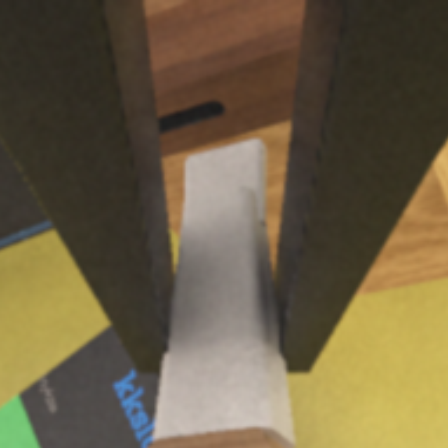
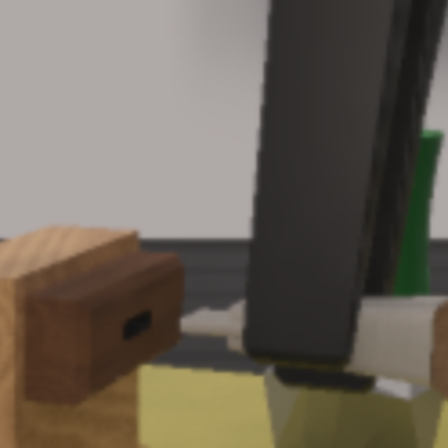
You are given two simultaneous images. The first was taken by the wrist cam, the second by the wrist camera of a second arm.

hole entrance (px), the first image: [183, 118]
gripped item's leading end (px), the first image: [224, 152]
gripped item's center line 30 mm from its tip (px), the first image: [224, 407]
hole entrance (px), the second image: [137, 324]
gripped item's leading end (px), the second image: [191, 320]
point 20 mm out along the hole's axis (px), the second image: [280, 336]
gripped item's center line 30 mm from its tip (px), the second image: [409, 338]
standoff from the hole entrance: 5.8 mm
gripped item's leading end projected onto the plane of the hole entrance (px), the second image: [151, 317]
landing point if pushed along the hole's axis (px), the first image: [225, 105]
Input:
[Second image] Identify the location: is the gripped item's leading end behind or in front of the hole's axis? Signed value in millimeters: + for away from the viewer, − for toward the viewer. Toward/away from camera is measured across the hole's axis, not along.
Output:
5.3
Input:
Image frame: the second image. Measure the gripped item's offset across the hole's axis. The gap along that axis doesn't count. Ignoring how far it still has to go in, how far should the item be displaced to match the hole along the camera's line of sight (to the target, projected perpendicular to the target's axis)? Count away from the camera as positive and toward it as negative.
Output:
-5.3 mm
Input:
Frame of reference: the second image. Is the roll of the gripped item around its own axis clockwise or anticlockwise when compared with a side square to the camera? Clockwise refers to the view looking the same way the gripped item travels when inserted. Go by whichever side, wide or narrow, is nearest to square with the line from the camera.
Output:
anticlockwise
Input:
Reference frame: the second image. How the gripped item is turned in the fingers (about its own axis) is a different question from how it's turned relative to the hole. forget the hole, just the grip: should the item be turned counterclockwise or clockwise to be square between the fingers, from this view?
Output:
clockwise
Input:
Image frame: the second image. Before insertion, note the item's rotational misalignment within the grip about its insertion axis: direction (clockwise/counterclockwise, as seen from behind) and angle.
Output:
Counterclockwise, 22.8°
